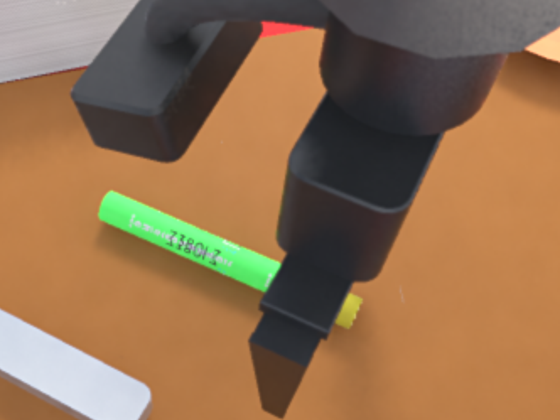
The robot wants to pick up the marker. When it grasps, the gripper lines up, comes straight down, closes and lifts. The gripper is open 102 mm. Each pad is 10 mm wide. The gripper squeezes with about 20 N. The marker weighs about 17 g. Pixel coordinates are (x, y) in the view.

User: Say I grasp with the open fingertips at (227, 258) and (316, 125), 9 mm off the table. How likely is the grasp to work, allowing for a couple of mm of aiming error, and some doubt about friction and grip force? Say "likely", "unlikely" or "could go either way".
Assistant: unlikely
